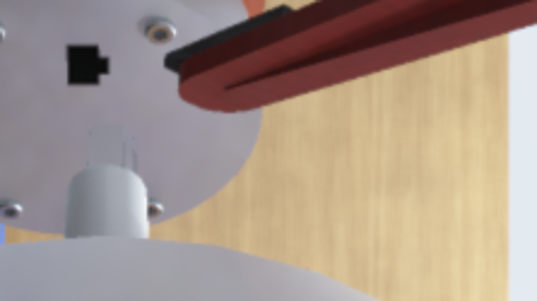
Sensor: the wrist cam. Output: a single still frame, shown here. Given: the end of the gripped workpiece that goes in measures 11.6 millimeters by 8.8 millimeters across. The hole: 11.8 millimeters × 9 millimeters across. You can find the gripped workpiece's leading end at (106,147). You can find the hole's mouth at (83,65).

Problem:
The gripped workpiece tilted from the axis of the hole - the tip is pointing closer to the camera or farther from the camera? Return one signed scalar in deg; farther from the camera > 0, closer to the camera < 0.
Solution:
14
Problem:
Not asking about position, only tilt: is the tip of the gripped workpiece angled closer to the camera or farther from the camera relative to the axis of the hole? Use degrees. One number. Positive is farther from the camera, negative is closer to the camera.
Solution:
14
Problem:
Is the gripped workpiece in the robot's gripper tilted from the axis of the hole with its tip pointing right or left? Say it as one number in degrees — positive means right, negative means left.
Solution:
1
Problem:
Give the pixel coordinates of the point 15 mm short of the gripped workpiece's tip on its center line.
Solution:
(106,194)
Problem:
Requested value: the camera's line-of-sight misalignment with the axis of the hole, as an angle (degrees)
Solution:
44
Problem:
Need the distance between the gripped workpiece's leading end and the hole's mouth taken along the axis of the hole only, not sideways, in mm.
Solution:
24.3
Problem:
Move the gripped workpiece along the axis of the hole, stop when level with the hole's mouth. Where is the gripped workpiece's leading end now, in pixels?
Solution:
(104,61)
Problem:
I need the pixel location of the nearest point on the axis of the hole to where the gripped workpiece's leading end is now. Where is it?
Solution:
(82,152)
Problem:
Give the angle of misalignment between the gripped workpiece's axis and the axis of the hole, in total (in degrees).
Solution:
14
